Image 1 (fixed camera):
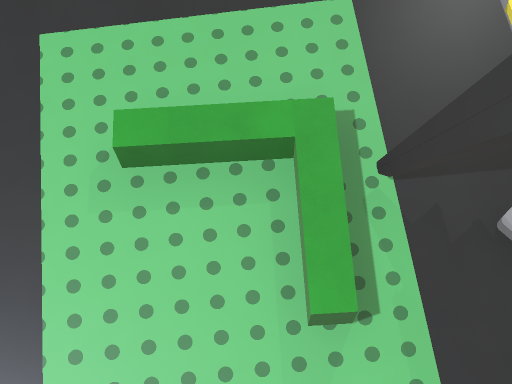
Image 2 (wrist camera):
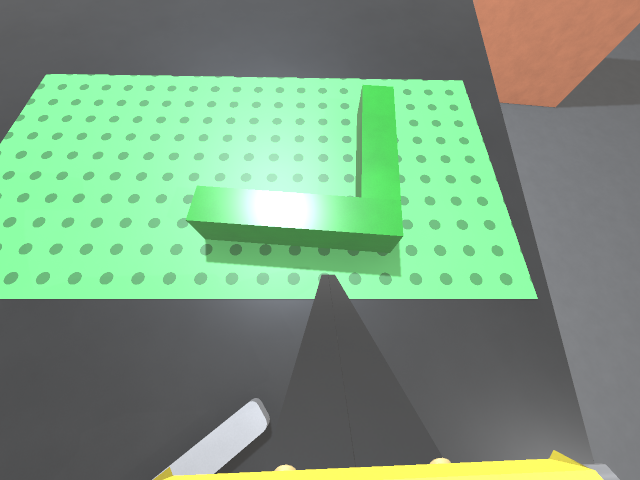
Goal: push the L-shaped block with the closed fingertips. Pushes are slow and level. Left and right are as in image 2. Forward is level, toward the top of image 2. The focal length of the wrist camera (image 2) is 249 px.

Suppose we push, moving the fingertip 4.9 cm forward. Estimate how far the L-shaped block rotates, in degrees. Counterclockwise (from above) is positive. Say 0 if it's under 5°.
0
